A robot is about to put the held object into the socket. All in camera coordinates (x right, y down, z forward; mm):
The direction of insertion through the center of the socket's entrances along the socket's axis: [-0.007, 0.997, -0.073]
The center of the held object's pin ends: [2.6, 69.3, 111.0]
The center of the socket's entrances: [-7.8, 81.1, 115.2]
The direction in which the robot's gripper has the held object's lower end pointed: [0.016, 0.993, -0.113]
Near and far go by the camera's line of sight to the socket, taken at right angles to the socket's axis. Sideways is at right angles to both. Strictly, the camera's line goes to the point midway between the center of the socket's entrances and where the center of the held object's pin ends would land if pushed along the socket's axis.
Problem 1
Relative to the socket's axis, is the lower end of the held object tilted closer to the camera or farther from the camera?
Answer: closer

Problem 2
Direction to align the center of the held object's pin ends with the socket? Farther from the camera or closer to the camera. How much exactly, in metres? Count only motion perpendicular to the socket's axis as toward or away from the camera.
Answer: farther, 0.005 m

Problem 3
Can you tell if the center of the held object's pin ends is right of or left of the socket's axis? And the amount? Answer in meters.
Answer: right, 0.010 m

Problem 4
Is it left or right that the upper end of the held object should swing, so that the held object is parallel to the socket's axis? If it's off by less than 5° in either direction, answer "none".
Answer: none
